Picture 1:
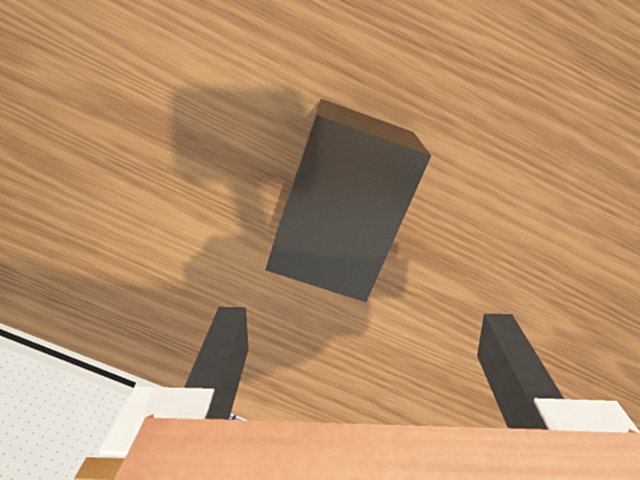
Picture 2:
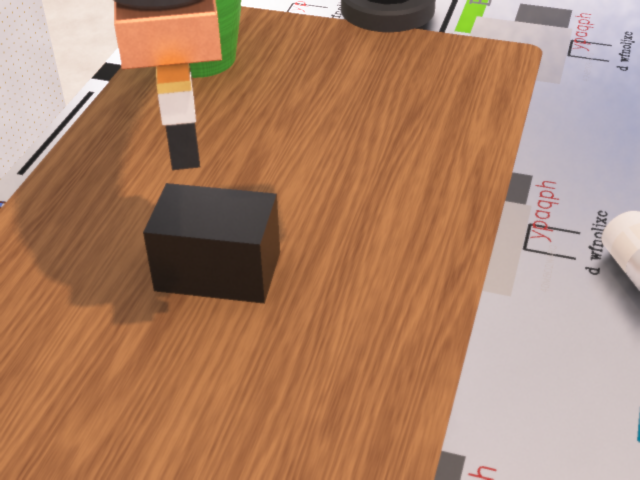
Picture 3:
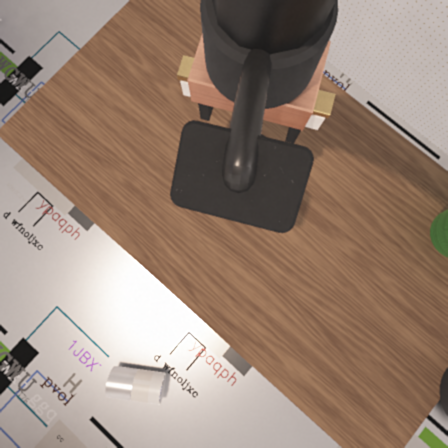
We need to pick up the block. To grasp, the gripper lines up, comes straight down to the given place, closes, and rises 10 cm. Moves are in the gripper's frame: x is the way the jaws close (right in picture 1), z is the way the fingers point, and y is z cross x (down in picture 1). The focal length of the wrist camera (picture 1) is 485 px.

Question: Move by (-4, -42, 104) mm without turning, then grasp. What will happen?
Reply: It's held firmly, and lifts cleanly.

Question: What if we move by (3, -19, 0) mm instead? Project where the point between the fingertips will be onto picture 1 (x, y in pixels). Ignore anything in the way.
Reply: (375, 278)

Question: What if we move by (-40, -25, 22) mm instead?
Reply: (244, 228)
